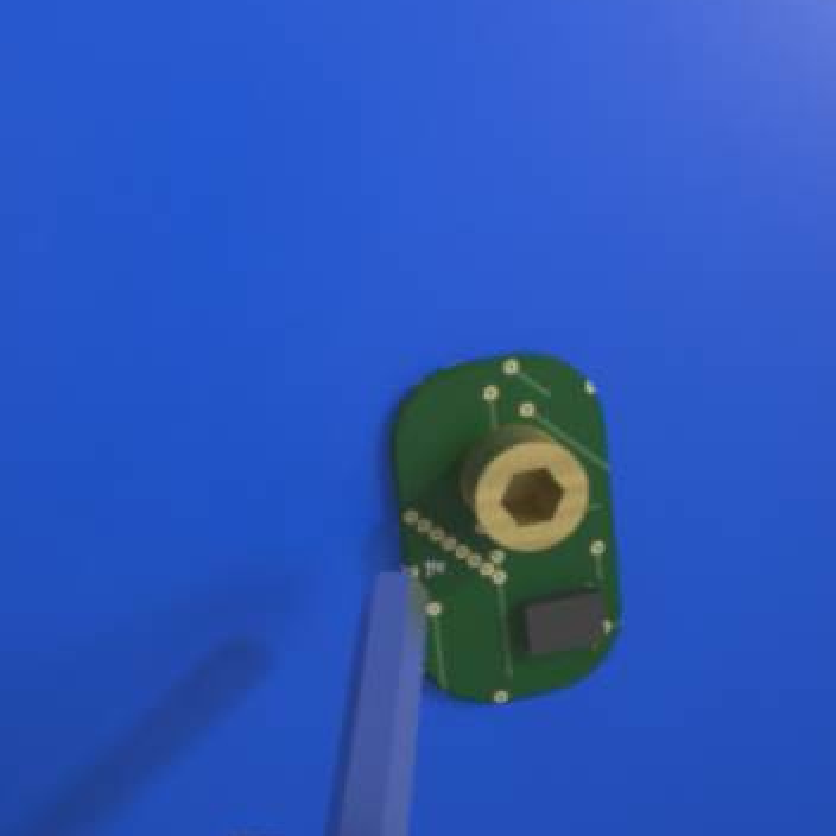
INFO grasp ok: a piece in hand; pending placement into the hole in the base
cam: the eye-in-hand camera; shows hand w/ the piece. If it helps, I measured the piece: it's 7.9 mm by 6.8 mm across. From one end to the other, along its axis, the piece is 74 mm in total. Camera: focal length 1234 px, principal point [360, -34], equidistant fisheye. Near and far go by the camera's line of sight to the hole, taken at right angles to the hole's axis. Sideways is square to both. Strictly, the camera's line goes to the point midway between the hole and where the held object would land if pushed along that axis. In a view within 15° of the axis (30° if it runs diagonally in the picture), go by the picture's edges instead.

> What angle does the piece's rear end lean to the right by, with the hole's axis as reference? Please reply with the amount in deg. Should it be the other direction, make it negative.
-20

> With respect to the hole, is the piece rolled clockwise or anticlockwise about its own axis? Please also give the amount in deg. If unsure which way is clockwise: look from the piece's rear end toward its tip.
3 deg clockwise

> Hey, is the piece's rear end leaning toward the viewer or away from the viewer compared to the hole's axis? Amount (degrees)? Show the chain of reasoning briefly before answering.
Tip at [396, 590]
30 mm back along its center line: [372, 778]
If it were straight, that would be at [436, 693]
The difference has a component of 58.7 px away from the viewer
At about 8.67 px/mm, that's 58.7 / 8.67 = 6.8 mm
Its rear end leans asin(6.8 / 30) = 13° that way, so its tip points toward the viewer
Answer: 13 deg away
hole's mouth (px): [532, 497]
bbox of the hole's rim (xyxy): [501, 467, 563, 526]
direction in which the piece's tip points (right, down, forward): [0.10, -0.23, 0.97]
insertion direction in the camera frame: [-0.10, 0.15, 0.98]
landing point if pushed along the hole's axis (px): [392, 580]
